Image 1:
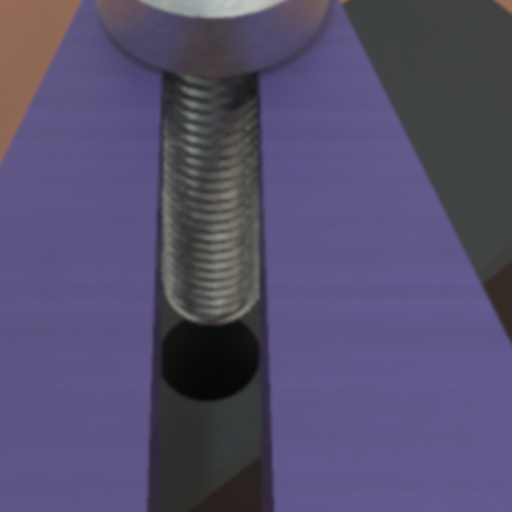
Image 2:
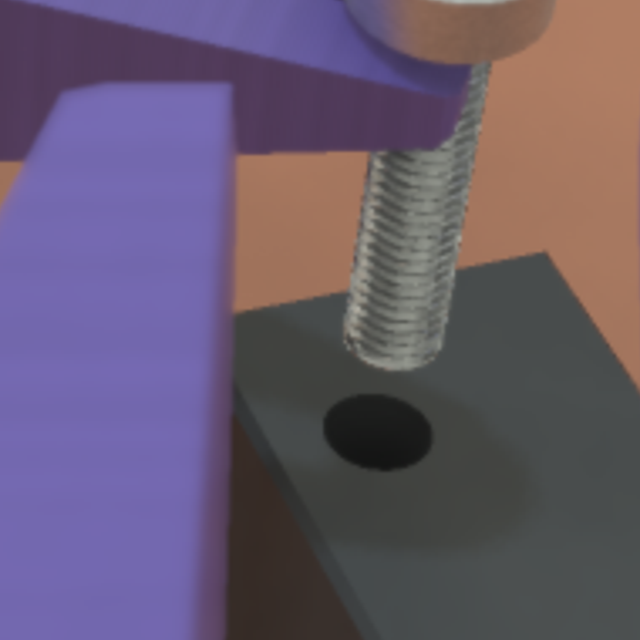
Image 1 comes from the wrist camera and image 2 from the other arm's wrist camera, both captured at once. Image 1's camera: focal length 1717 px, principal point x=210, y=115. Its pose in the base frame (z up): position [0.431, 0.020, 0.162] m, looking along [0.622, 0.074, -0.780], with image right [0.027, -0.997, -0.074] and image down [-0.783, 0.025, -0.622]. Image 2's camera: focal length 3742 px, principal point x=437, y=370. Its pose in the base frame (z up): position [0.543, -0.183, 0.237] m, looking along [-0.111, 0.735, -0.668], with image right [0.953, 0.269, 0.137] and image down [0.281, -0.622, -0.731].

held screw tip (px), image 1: x=211, y=285
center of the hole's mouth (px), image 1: x=209, y=356
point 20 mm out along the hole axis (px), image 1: x=190, y=223
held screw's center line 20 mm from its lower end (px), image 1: x=211, y=133
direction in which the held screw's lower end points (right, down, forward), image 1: [0.00, 0.62, 0.78]
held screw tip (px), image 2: x=392, y=337
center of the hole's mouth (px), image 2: x=377, y=431
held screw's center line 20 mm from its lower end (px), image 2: x=422, y=149
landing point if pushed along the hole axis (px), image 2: x=374, y=440
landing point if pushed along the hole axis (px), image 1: x=221, y=356
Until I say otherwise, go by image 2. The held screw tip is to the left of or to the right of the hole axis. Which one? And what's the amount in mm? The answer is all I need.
0.2 mm left
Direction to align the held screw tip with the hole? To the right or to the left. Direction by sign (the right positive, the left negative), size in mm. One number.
+0.2
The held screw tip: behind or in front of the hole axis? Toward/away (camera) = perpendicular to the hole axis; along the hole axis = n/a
in front
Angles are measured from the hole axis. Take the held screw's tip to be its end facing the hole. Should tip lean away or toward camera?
toward
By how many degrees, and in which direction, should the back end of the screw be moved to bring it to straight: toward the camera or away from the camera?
4°, away from the camera
